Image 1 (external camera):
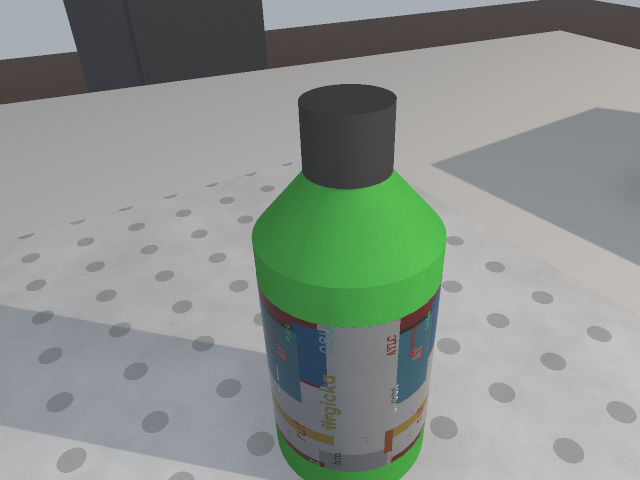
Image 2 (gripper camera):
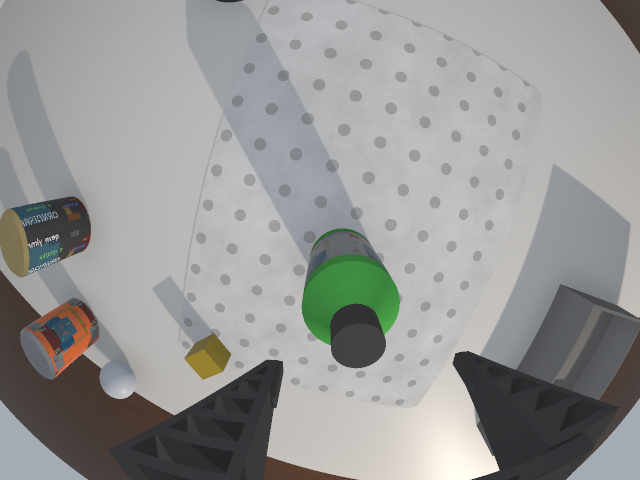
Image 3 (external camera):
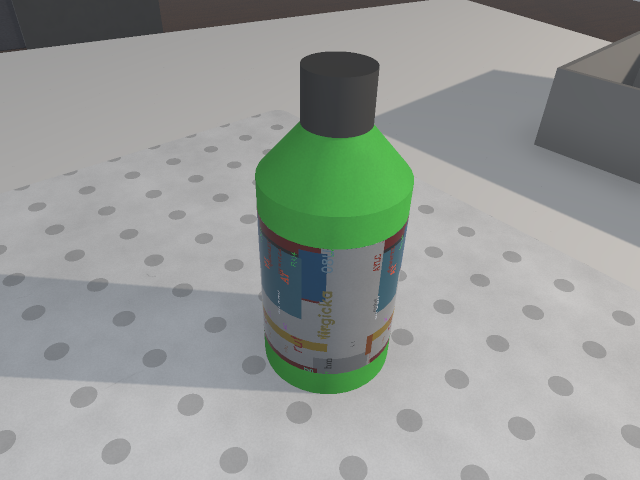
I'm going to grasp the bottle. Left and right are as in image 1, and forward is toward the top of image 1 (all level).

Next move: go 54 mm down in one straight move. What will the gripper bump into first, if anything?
Nothing
